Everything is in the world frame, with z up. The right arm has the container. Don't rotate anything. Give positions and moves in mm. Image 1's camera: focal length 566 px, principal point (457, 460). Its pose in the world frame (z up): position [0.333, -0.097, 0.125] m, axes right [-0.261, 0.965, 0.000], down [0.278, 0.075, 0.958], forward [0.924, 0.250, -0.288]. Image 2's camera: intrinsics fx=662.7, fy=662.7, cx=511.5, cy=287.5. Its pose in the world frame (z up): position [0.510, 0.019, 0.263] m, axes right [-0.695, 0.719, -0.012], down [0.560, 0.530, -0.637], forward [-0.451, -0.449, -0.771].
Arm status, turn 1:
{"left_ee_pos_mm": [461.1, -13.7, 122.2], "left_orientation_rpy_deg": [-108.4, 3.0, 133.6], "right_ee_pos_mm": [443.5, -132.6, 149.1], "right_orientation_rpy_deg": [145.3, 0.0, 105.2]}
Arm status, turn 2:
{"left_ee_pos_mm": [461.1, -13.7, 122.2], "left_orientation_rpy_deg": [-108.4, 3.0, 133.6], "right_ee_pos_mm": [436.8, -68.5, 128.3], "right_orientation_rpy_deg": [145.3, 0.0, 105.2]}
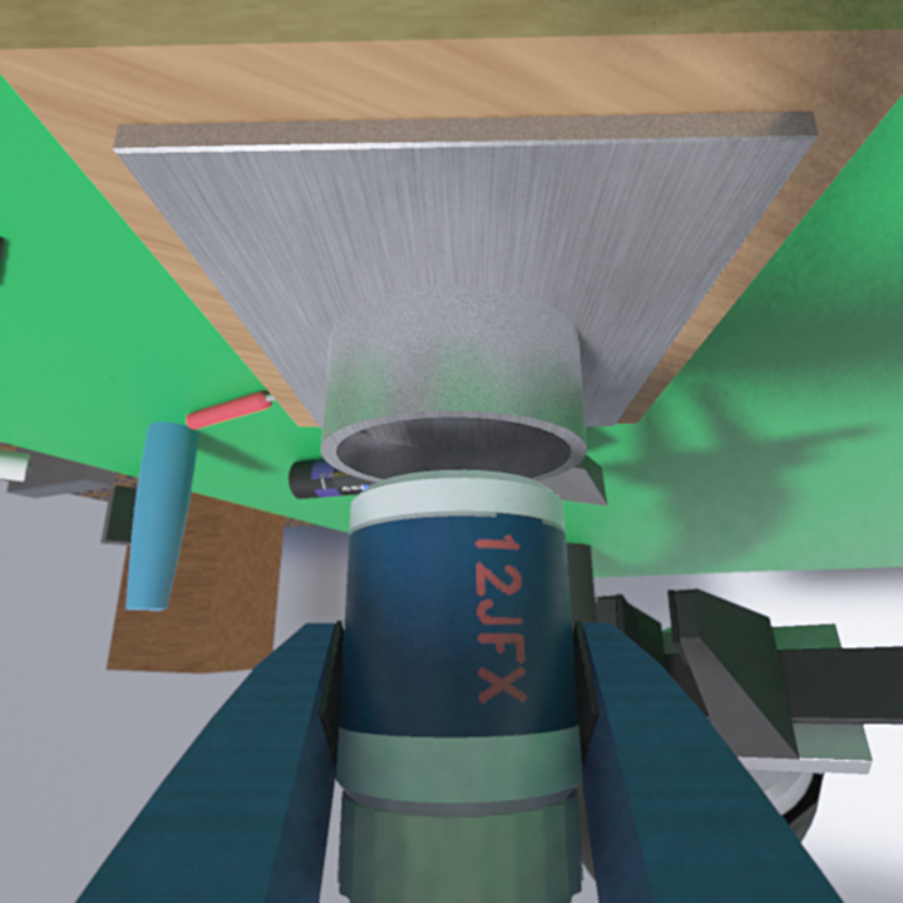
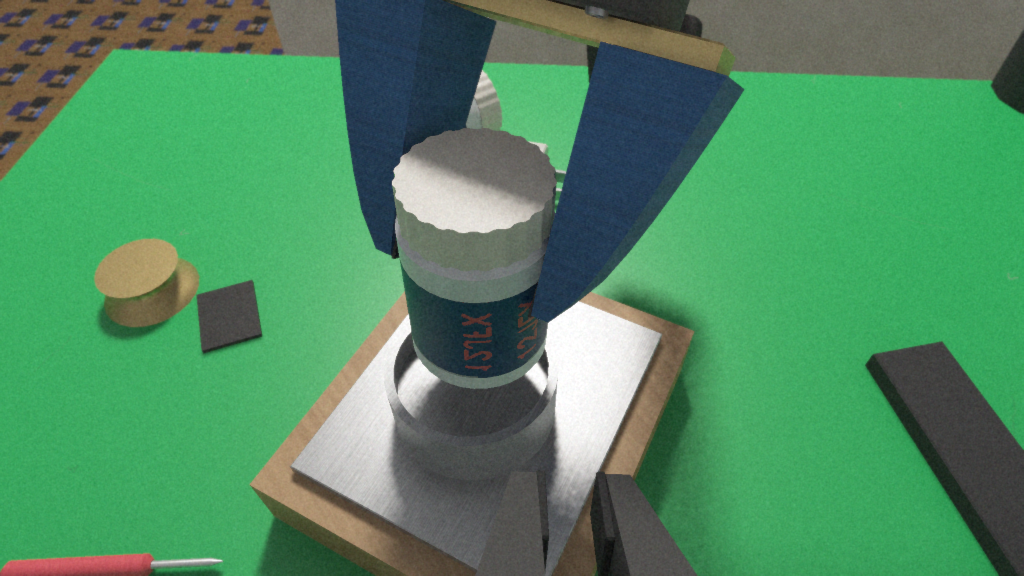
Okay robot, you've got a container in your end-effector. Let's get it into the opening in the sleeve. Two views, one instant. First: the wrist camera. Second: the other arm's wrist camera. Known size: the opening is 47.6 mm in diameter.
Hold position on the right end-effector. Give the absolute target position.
[436.8, -68.5, 128.3]
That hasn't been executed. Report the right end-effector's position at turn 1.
[443.5, -132.6, 149.1]
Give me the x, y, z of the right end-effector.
[436.8, -68.5, 128.3]
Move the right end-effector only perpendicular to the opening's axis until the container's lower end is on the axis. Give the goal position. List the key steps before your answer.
Now at [436.8, -68.5, 128.3]
Move by [5.3, 0.8, 0.0]
x: 436.8 + 5.3 = 442.1
y: -68.5 + 0.8 = -67.7
z: 128.3 + 0.0 = 128.3
Answer: [442.1, -67.7, 128.3]
